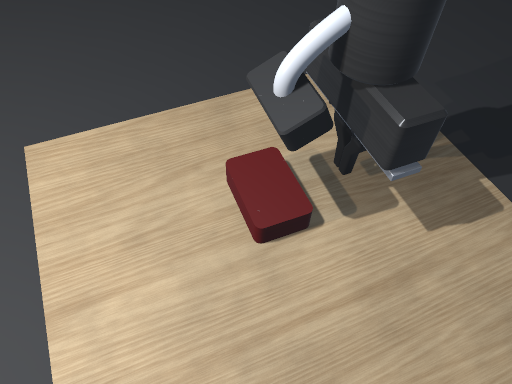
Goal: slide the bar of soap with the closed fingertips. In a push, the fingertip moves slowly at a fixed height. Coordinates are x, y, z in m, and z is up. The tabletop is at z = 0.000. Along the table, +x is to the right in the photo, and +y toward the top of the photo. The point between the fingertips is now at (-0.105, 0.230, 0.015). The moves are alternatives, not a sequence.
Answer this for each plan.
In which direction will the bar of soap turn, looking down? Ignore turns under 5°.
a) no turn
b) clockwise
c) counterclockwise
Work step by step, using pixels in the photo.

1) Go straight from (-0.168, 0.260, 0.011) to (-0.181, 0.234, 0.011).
Center of mass: (266, 192)
Path: (271, 144) to (257, 165)
Looking along the push, its line passes 0.021 m right of the center of mass.
Pushing on the right turns it counterclockwise.
Answer: c

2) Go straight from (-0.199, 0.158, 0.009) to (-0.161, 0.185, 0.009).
Center of mass: (266, 192)
Path: (234, 239) to (281, 211)
Looking along the push, its line passes 0.021 m right of the center of mass.
Pushing on the right turns it counterclockwise.
Answer: c

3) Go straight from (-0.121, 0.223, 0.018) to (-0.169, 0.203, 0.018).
Center of mass: (266, 192)
Path: (325, 170) to (271, 187)
Looking along the push, its line passes 0.001 m left of the center of mass.
That leaves almost no lever to turn it.
Answer: a

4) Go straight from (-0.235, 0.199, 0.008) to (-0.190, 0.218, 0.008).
Center of mass: (266, 192)
Path: (193, 197) to (247, 181)
Looking along the push, its line passes 0.021 m left of the center of mass.
Pushing on the left turns it clockwise.
Answer: b

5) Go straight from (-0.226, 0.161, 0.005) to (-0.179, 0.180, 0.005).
Center of mass: (266, 192)
Path: (200, 238) to (259, 219)
Looking along the push, its line passes 0.019 m right of the center of mass.
Pushing on the right turns it counterclockwise.
Answer: c

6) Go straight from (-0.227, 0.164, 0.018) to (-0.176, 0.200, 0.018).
Center of mass: (266, 192)
Path: (198, 226) to (263, 190)
The line of the push goes through the center of mass.
That leaves almost no lever to turn it.
Answer: a

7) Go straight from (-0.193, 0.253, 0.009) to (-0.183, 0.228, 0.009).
Center of mass: (266, 192)
Path: (244, 151) to (255, 171)
The line of the push goes through the center of mass.
That leaves almost no lever to turn it.
Answer: a

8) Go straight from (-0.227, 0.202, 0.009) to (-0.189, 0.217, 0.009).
Center of mass: (266, 192)
Path: (203, 194) to (247, 181)
Looking along the push, its line passes 0.020 m left of the center of mass.
Pushing on the left turns it clockwise.
Answer: b
